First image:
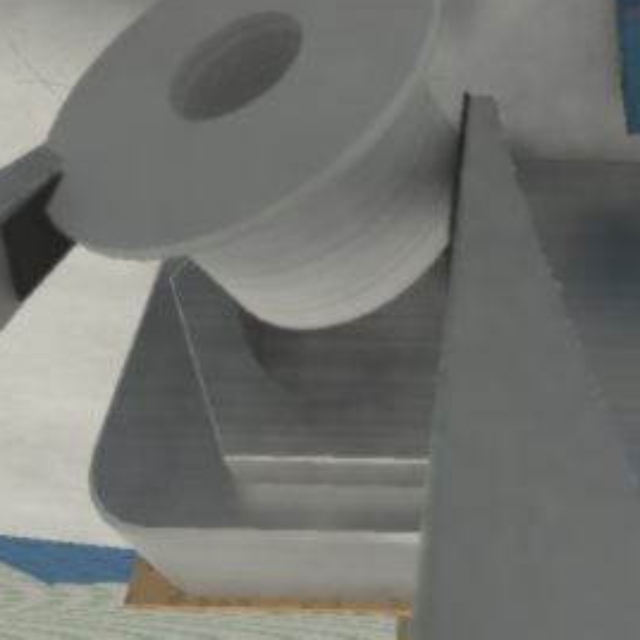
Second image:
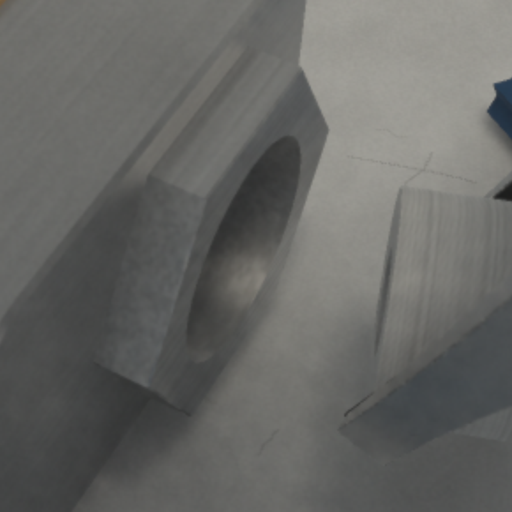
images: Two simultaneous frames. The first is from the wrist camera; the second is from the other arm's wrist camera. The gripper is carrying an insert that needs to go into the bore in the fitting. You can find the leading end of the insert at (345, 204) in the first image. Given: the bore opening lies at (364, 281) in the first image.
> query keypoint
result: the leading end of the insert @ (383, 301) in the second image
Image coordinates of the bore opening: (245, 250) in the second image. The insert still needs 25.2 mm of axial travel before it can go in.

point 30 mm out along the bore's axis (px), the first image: (342, 171)
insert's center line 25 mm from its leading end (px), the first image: (256, 89)
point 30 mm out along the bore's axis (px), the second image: (409, 321)
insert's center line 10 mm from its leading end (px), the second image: (445, 311)
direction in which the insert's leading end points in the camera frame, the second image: [-0.98, -0.15, 0.15]
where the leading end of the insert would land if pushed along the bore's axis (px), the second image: (245, 242)
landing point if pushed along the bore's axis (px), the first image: (364, 293)

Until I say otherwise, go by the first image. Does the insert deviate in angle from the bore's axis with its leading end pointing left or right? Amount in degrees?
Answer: right, 18°

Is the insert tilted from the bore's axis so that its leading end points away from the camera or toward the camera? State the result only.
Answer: toward

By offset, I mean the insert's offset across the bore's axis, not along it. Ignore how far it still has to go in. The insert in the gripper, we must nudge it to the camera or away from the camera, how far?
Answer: Away from the camera, 2 mm.

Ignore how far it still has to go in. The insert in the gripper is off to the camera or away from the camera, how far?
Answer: To the camera, 2 mm.

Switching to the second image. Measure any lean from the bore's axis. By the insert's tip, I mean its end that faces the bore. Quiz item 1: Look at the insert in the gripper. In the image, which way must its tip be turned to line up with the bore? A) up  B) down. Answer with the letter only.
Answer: A
